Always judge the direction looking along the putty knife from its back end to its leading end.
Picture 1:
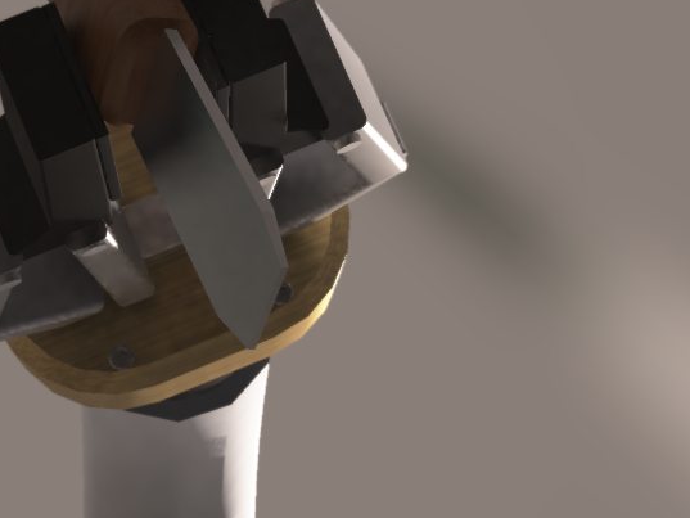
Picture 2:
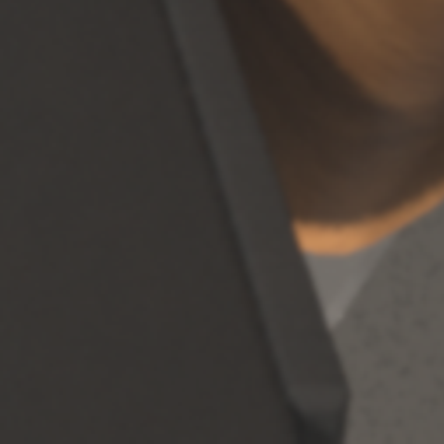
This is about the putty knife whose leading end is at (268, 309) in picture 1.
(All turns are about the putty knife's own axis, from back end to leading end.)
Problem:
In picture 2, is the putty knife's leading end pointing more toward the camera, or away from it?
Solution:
away
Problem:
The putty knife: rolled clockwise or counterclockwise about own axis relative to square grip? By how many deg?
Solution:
counterclockwise, 30°
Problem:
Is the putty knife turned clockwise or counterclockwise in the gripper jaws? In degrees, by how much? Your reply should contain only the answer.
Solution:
counterclockwise, 30°
